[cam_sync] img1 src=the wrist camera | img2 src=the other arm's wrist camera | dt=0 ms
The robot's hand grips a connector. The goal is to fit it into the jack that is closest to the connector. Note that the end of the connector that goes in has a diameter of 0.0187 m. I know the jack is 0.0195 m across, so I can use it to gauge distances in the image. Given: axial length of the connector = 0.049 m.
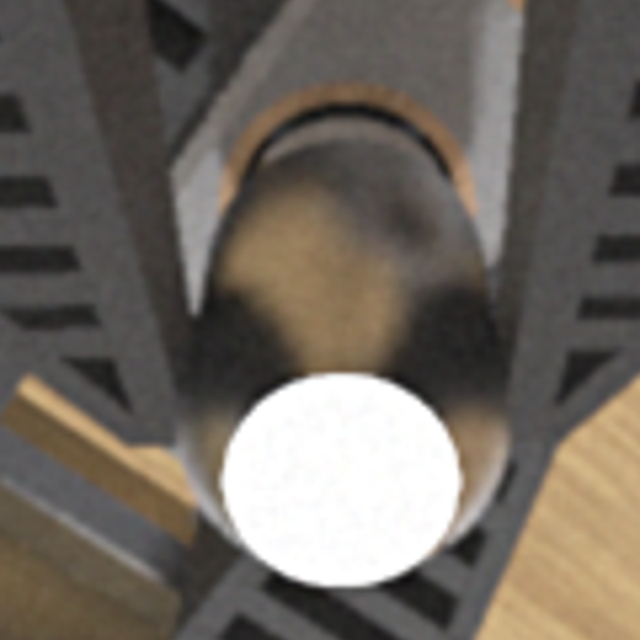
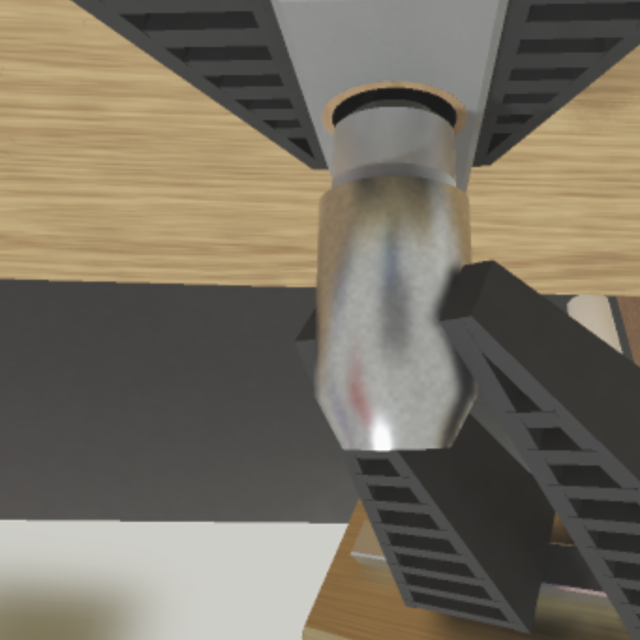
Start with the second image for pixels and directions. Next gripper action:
It's lined up and straight, so slide it straight in.
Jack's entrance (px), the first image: (346, 215)
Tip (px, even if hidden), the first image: (347, 218)
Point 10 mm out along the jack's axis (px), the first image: (345, 257)
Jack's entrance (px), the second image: (394, 120)
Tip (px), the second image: (393, 120)
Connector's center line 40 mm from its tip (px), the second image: (396, 382)
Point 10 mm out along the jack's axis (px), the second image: (395, 180)
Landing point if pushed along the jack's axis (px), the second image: (393, 120)
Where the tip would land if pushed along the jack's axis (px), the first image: (347, 218)
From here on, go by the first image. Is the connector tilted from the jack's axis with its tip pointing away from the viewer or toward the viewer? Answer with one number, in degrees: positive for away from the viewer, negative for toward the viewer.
0
